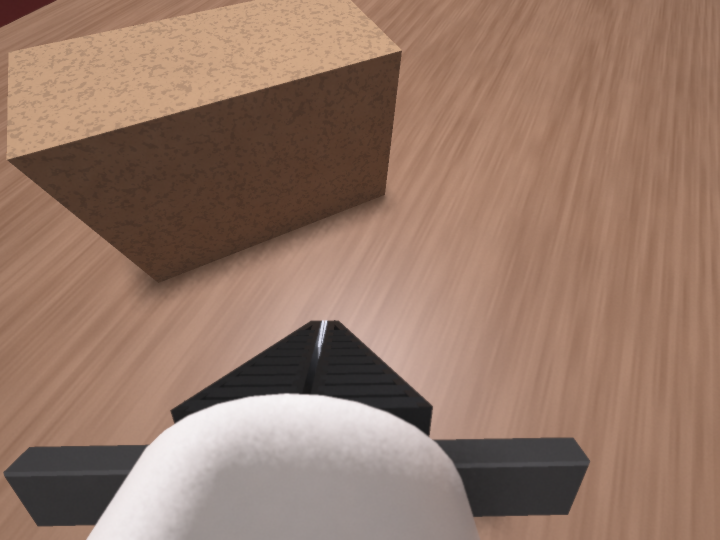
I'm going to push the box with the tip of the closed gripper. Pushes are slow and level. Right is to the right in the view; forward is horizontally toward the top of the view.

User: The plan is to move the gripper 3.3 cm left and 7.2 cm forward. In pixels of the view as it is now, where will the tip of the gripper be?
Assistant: (260, 180)

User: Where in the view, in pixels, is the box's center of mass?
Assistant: (241, 140)

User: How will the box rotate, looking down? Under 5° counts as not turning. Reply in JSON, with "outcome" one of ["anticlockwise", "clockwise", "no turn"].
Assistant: {"outcome": "no turn"}
